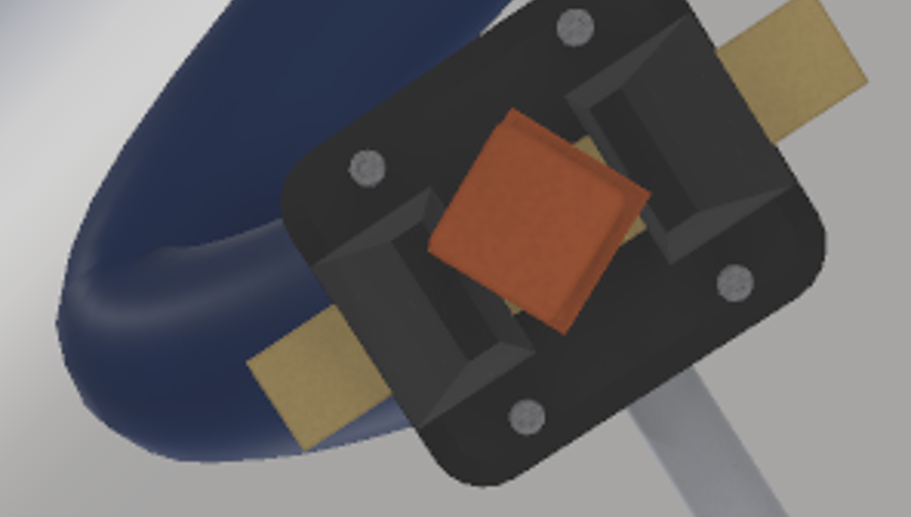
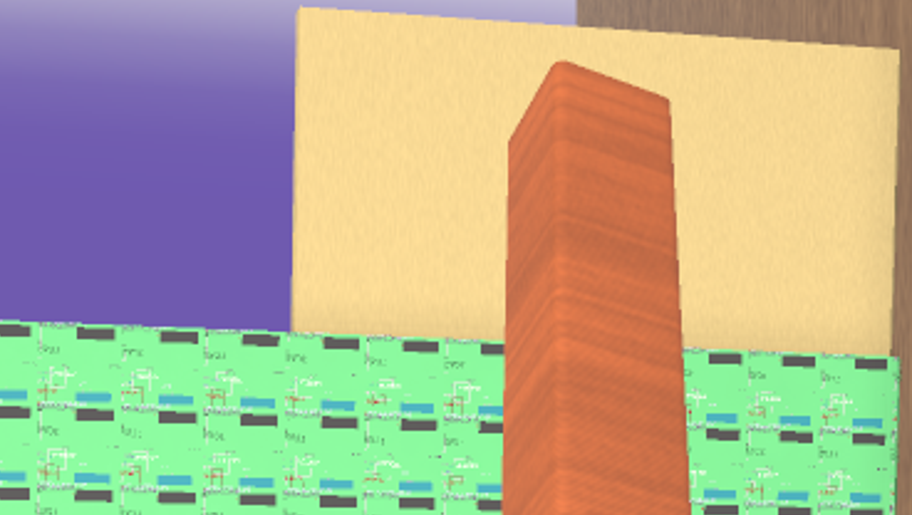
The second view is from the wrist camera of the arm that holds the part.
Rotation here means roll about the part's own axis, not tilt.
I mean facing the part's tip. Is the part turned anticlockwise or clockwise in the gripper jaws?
anticlockwise
